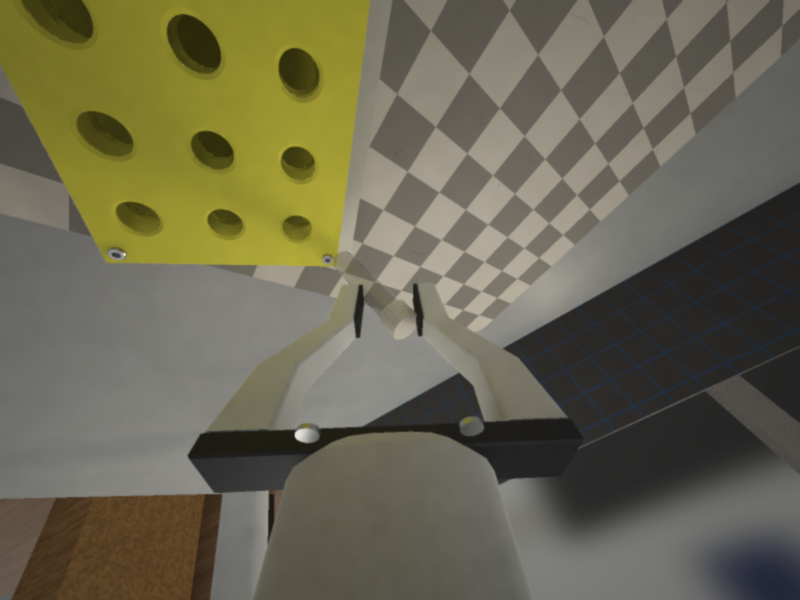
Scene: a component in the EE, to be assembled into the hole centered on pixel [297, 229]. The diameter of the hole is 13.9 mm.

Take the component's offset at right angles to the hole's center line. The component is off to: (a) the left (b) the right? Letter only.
b

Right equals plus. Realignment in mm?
-18.9 mm

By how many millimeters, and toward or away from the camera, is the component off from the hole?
18.1 mm away from the camera.

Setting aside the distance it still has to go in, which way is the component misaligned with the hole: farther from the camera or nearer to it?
Farther

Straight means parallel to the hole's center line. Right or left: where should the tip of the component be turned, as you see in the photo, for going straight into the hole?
right
